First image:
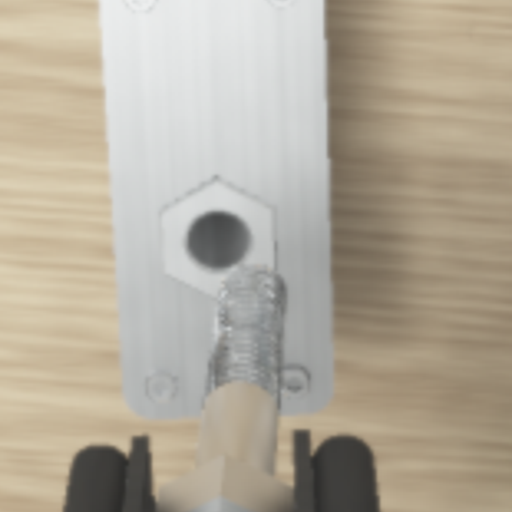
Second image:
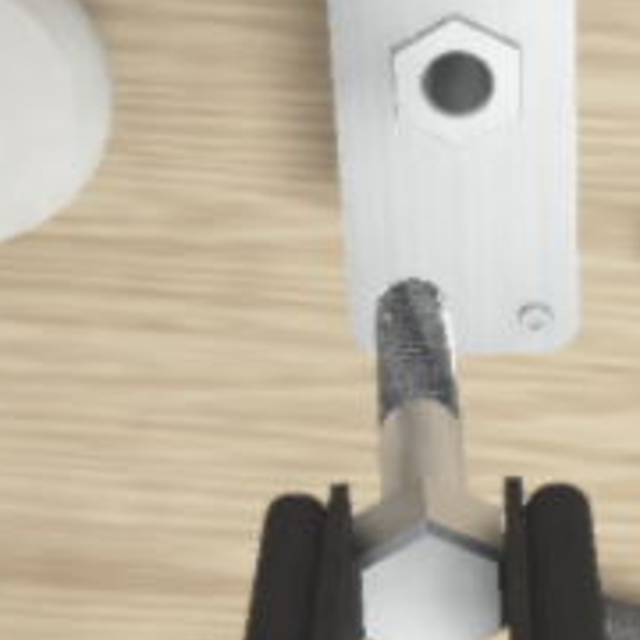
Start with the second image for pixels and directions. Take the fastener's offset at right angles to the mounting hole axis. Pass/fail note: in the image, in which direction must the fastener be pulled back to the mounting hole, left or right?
Right

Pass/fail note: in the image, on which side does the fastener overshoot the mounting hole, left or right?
Left

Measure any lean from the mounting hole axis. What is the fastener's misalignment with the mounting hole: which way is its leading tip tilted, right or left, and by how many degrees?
Left, 3 degrees

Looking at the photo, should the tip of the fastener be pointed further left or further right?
It should be pointed further right.

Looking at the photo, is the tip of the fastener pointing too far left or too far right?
It's pointing too far left.

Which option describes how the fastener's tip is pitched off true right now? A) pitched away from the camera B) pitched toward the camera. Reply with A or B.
A

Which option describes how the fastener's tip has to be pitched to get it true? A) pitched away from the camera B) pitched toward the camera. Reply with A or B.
B

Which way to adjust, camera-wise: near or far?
Near.

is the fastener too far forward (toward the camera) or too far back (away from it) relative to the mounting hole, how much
too far back, 8.7 mm
